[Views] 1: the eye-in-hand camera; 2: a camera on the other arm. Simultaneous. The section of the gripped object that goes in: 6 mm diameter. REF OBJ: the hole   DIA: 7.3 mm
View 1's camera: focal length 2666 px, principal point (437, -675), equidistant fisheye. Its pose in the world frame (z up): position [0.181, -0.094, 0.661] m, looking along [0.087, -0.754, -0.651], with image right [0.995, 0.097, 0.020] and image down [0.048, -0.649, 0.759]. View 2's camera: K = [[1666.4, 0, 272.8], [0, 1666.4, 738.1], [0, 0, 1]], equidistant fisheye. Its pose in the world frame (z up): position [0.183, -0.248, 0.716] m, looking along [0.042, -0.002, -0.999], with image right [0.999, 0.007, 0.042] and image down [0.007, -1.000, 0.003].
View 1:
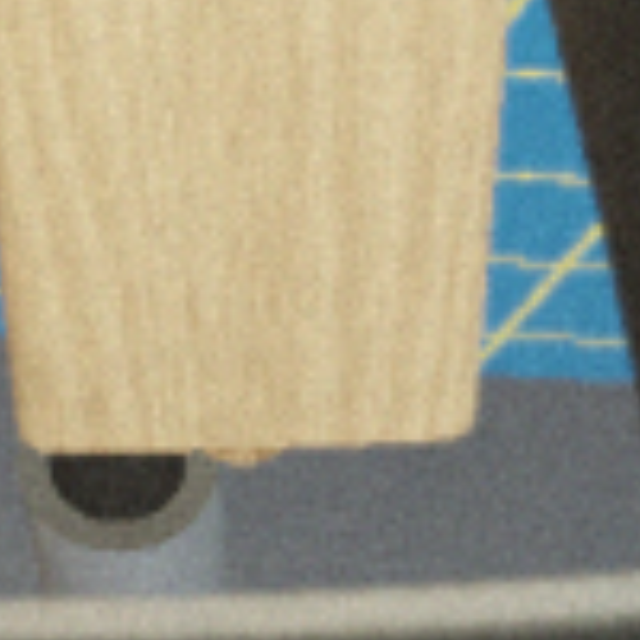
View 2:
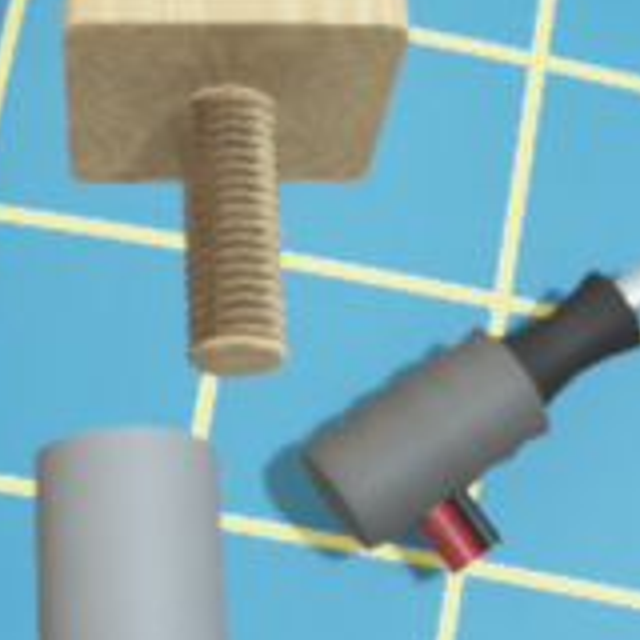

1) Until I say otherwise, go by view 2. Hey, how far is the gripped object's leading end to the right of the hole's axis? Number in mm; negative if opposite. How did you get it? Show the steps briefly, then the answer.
Leading end at (237, 361), hole at (126, 457)
Gap along the axis ≈ 5.7 mm
Pushed straight in, it lands at (241, 453)
Its miss has a component of 115.6 px right
Scale that way ≈ 17.49 px/mm
Offset = 115.6 / 17.49 = 6.6 mm
=> 6.6

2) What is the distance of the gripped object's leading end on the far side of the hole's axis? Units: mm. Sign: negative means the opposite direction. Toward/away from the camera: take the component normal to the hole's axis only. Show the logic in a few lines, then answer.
View 2: leading end at (237, 361), hole at (126, 457)
View 1: leading end at (242, 414), hole at (117, 461)
Let g be the gap along the axis, d the offset away from view 2's camera, and s the offset to the right in view 2
s ≈ 6.6 mm
In view 2 it looks 5.4 mm out along the axis: 0.95 g - 0.32 d + 0.01 s = 5.4
In view 1 it looks 1.6 mm out along the axis: 0.43 g + 0.89 d - 0.14 s = 1.6
Solving: g = 5.7 mm, d = 0.1 mm
=> 0.1

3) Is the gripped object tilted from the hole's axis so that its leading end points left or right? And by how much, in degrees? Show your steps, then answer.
Leading end at (237, 361)
20 mm back along its center line: (226, 70)
If it were straight, that would be at (222, 70)
The difference has a component of 3.5 px right
At about 16.03 px/mm, that's 3.5 / 16.03 = 0.2 mm
Its tail end leans asin(0.2 / 20) = 1° that way, so its leading end points left
=> 1 degree left
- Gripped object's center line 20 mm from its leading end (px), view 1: (238, 221)
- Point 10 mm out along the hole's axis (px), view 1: (106, 377)
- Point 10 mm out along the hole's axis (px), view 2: (121, 298)
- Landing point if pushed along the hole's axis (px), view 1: (244, 460)
